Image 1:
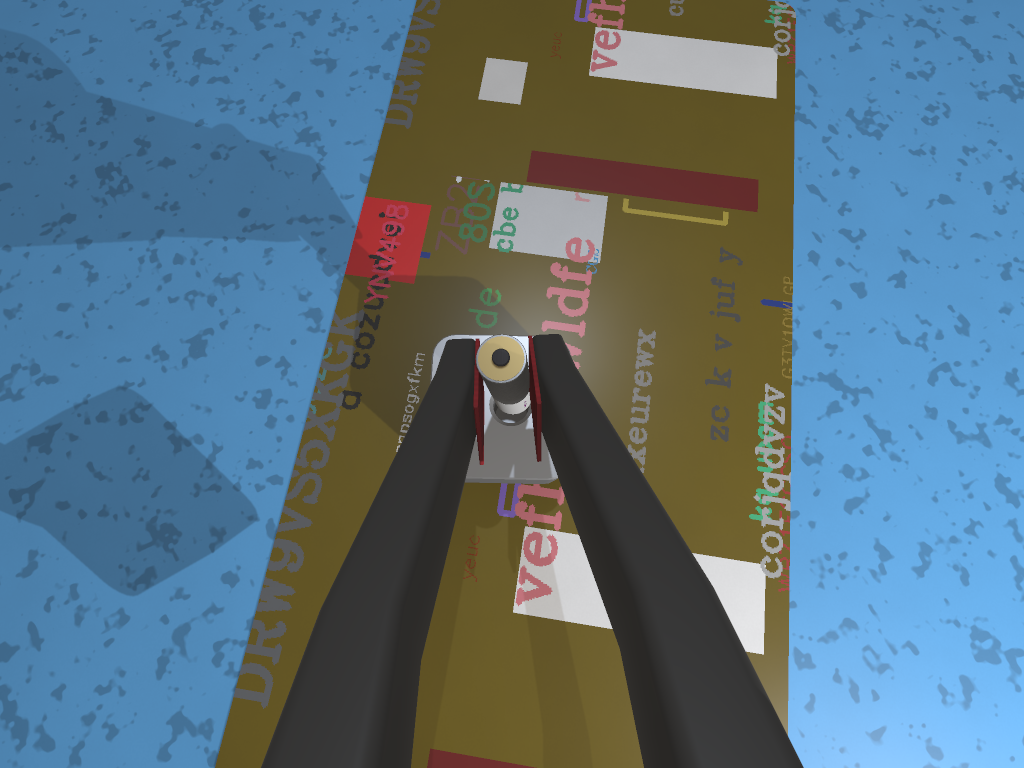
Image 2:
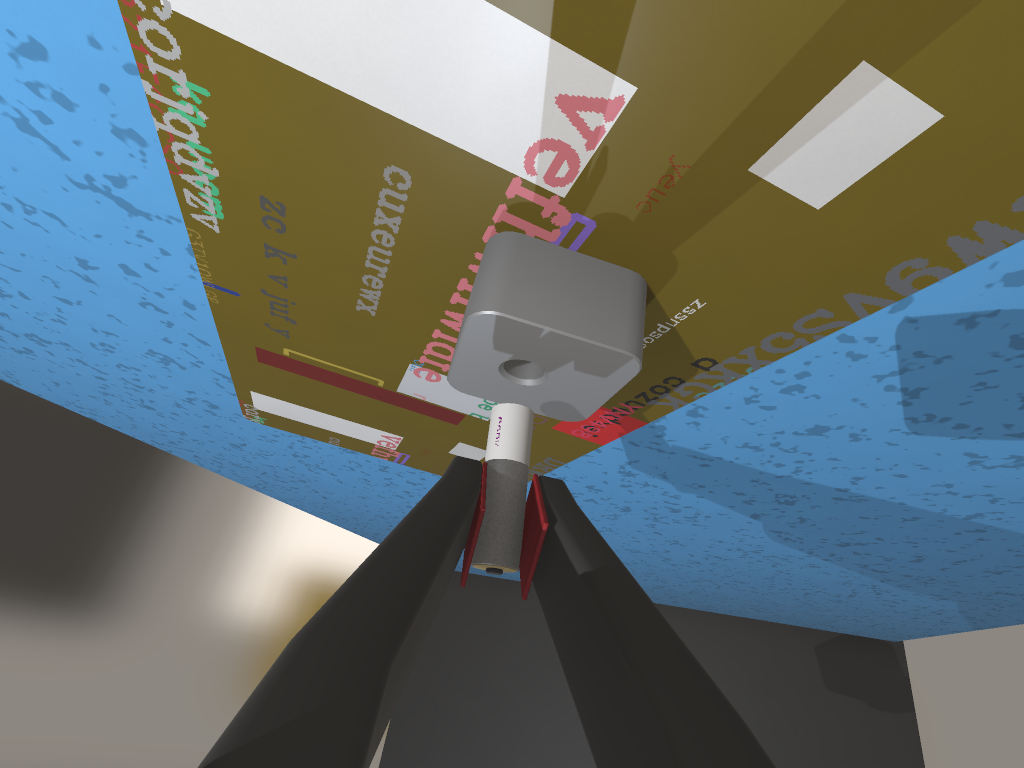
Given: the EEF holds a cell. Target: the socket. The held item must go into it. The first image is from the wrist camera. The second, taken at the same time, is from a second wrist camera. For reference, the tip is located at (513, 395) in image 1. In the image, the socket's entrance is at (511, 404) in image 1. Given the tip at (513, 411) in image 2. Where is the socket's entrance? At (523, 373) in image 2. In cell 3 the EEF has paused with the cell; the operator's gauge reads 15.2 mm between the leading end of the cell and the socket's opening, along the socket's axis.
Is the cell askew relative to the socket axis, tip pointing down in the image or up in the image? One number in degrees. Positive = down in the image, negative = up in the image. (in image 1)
-1
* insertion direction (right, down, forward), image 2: [0.18, -0.87, 0.46]
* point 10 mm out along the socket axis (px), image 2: (518, 398)

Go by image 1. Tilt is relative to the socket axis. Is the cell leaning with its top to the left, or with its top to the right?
Top to the left

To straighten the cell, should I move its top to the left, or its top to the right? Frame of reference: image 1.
Top to the right
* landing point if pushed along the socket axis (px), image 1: (513, 404)
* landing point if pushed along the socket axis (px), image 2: (520, 372)
